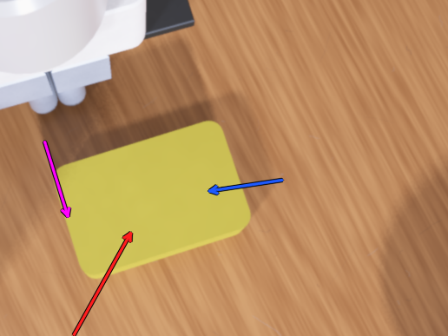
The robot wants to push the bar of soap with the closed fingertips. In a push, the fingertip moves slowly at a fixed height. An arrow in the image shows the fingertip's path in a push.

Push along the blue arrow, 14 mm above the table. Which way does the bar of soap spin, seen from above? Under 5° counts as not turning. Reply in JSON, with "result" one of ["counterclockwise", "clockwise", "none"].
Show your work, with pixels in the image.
The push goes from [282, 180] to [210, 190].
In the image, it goes mostly left.
The center of mass is at [151, 201].
The push's line passes through the center of mass.
Pushing left, through the center of mass, slides it with almost no turn.
Answer: {"result": "none"}
